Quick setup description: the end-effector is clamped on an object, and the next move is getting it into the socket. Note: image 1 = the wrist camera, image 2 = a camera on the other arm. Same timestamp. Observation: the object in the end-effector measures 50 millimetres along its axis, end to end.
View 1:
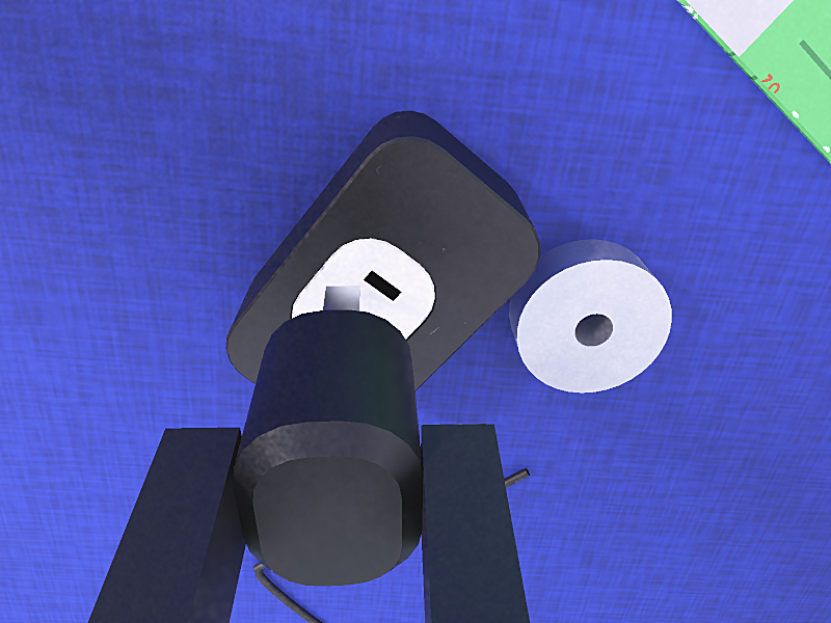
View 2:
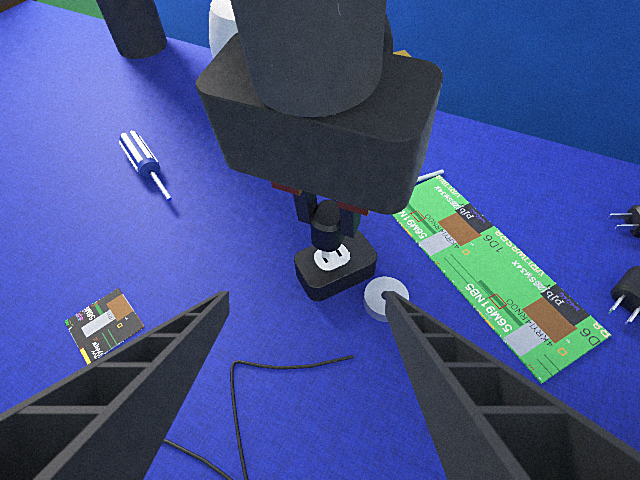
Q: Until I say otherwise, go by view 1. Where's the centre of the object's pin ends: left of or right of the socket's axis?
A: left
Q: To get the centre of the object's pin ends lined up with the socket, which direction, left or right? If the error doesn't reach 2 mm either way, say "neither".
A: right
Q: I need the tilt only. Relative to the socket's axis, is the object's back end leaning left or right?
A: right
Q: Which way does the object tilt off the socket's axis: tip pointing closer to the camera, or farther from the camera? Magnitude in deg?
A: 1.5° closer
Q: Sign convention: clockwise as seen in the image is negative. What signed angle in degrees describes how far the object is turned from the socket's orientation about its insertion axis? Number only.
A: 39.5
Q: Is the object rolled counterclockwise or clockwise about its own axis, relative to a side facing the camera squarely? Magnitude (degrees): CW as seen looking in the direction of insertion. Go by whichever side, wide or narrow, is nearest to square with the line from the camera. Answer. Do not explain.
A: 6.2° counterclockwise
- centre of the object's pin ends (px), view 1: (344, 317)
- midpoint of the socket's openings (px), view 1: (362, 308)
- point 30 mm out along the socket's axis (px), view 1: (353, 399)
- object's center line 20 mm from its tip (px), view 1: (340, 380)
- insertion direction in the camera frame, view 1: [-0.03, -0.49, 0.87]
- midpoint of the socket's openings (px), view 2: (332, 256)
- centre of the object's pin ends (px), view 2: (328, 251)
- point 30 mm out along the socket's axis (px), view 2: (331, 233)
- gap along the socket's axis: 4.5 mm
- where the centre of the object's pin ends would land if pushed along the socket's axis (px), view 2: (328, 254)
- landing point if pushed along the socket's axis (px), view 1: (346, 306)
